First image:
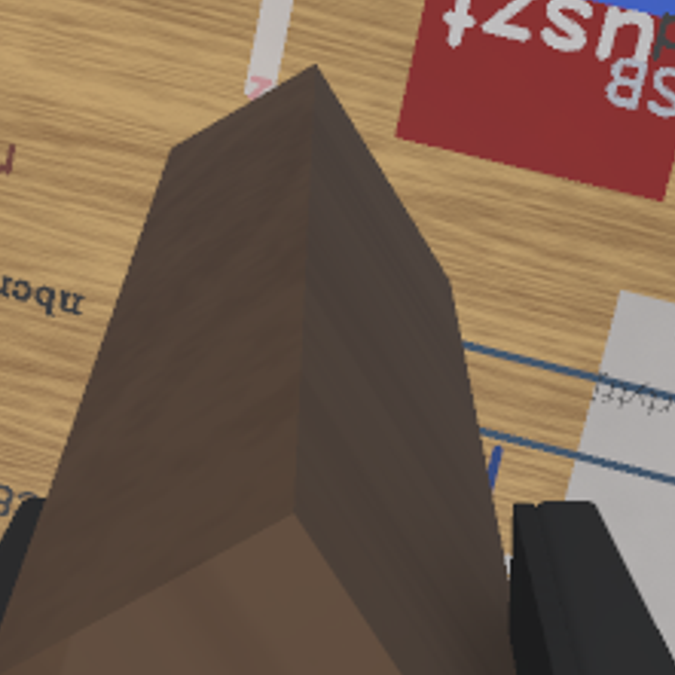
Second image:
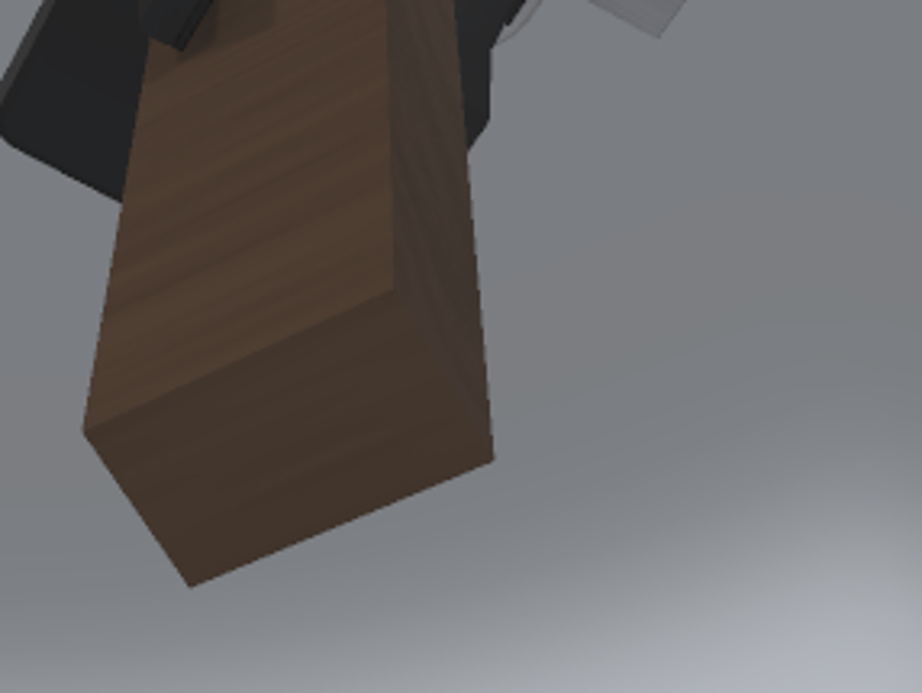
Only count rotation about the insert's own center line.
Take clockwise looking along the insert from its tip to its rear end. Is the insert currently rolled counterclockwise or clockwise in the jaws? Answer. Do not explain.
clockwise

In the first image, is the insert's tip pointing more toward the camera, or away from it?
away

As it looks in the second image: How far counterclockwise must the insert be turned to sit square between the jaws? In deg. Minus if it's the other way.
31.4

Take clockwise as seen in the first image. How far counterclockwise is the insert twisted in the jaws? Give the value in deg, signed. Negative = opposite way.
31.4

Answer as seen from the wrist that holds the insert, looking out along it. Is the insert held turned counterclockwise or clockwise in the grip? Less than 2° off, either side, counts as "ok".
counterclockwise
